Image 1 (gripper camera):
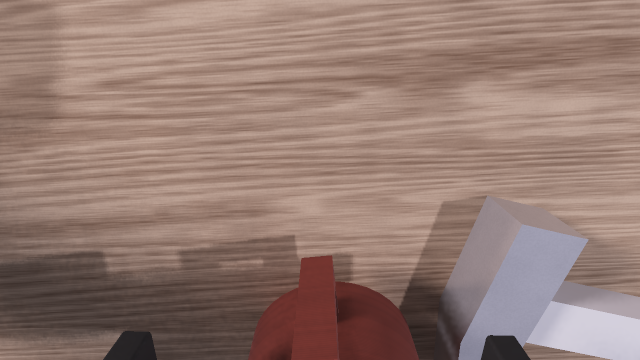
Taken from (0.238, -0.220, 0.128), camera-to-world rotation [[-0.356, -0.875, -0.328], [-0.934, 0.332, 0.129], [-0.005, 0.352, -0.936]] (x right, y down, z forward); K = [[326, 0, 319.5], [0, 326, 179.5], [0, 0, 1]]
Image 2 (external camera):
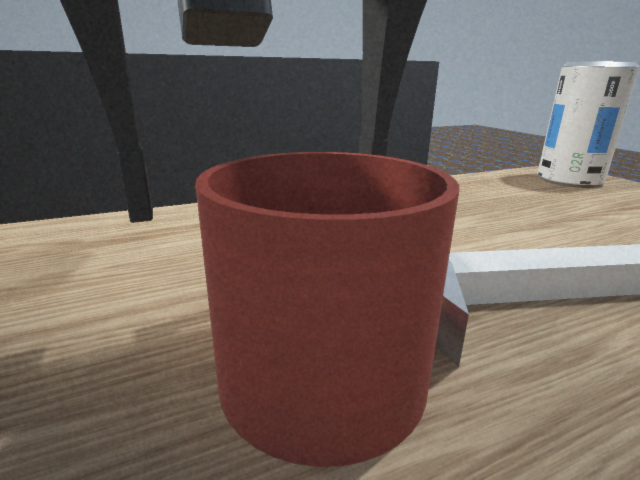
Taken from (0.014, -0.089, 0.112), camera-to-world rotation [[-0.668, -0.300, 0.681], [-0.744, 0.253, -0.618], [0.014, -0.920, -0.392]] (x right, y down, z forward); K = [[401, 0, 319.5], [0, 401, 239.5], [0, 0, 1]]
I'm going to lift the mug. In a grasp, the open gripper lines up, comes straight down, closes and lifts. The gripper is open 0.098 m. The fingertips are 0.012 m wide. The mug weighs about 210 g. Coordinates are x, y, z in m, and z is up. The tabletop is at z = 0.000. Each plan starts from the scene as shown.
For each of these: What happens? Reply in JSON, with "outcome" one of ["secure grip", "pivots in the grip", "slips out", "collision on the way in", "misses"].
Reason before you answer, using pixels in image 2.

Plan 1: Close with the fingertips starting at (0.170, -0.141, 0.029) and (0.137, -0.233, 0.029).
Open fingertips: (162, 277) and (365, 244)
Their height above the table: 0.029 m
Way in: clear.
The fingers overlap it by 0.039 m from their tips.
Width at the pads: 0.010 m
Once gripped, the pads press on it head-on.
Weight: about 210 g
Center of mass: (317, 294), 0.043 m horizontally from the middle of where it's gripped
The pads can hold that.
Answer: {"outcome": "secure grip"}

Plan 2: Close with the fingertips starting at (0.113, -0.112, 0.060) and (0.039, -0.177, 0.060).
Open fingertips: (123, 285) and (525, 316)
Their height above the table: 0.060 m
Way in: clear.
The fingers overlap it by 0.020 m from their tips.
They meet a corner or a slope.
That's too steep for friction to hold.
Answer: {"outcome": "slips out"}

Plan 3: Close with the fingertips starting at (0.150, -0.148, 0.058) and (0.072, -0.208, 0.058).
Open fingertips: (193, 223) and (465, 245)
Their height above the table: 0.058 m
Way in: clear.
The fingers overlap it by 0.023 m from their tips.
Width at the pads: 0.079 m
Once gripped, the pads press on it head-on.
Weight: about 210 g
Center of mass: (317, 294), 0.002 m horizontally from the middle of where it's gripped
The pads can hold that.
Answer: {"outcome": "secure grip"}
